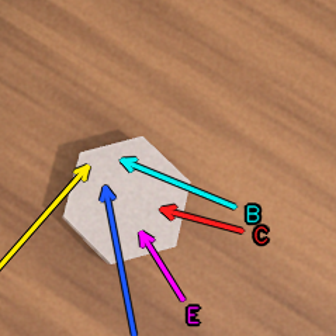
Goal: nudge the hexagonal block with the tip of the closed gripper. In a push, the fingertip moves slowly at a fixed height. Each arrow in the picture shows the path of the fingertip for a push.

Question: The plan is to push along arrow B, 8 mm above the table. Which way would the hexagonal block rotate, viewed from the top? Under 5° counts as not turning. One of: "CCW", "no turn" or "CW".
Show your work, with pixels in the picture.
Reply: The push goes from [234, 206] to [122, 160].
In the picture, it goes mostly left.
The center of mass is at [124, 200].
The push's line passes above the center of mass.
Pushing left, above the center of mass, turns it counterclockwise.
Answer: CCW
